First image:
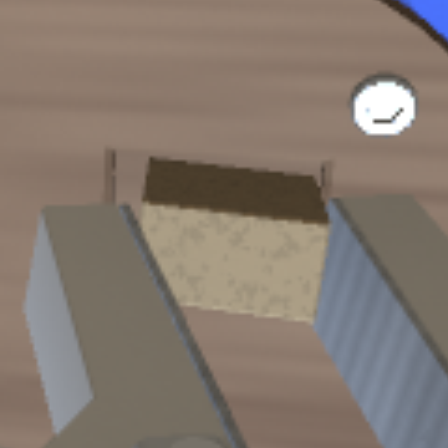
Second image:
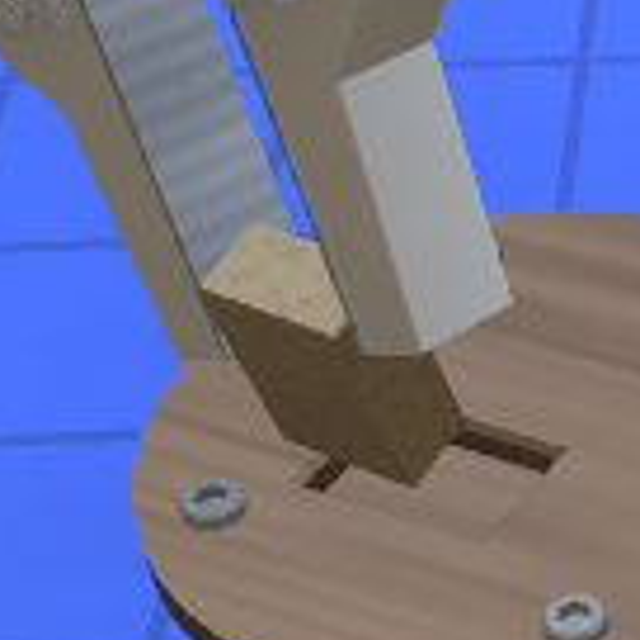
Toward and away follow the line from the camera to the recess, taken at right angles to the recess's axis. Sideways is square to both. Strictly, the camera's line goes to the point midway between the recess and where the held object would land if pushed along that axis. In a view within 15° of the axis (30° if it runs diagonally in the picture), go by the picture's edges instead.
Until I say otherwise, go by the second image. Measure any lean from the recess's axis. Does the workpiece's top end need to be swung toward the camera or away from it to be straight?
The top end needs to be swung away from the camera.
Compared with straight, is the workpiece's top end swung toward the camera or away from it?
The top end is swung toward the camera.
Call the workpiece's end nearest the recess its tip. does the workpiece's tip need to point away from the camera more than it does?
no
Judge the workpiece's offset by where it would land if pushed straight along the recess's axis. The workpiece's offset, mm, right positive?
-4 mm
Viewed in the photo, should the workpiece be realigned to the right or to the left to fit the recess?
Right
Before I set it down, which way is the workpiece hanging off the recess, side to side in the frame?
Left
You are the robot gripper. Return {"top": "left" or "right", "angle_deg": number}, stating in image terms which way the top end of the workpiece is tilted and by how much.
{"top": "left", "angle_deg": 10}
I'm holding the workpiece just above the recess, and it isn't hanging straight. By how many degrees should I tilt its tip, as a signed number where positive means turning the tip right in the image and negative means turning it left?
-10°
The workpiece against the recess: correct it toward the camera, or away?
away
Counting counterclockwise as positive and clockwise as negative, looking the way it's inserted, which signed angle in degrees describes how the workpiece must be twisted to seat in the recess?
4°
